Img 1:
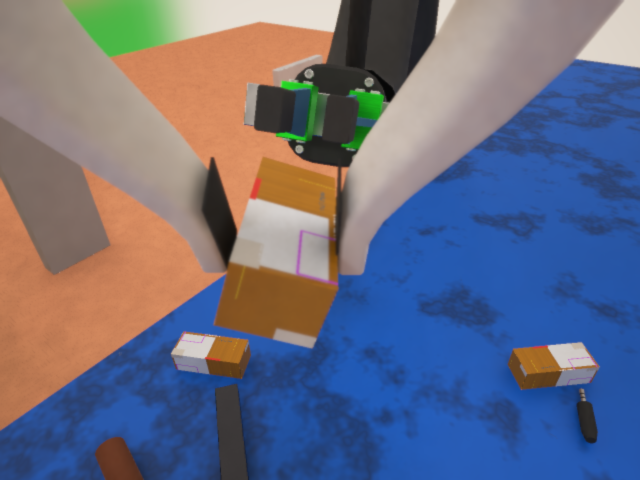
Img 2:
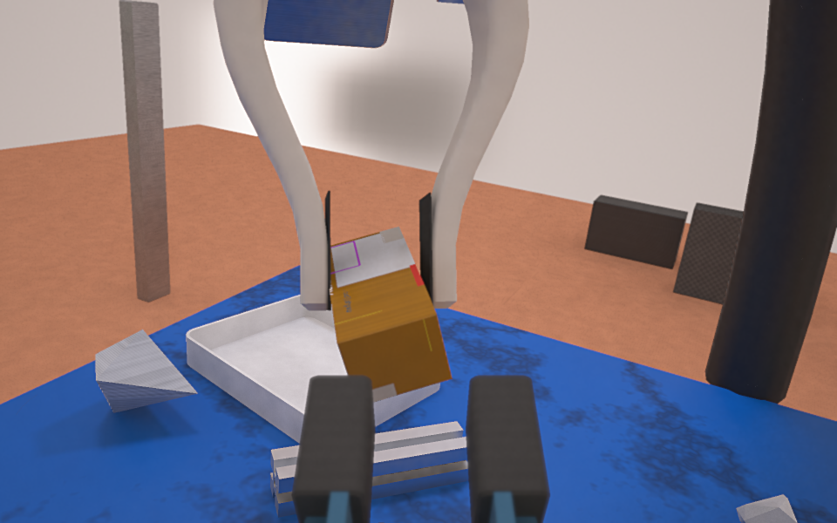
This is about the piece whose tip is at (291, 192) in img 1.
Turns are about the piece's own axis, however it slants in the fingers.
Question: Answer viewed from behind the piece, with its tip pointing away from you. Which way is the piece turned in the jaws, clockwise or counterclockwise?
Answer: Clockwise
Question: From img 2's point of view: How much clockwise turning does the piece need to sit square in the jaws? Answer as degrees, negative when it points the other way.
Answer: 17.1
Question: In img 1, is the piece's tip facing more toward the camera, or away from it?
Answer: Away
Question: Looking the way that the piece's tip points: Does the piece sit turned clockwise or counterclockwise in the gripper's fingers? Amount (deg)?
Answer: Clockwise, 17.1 degrees
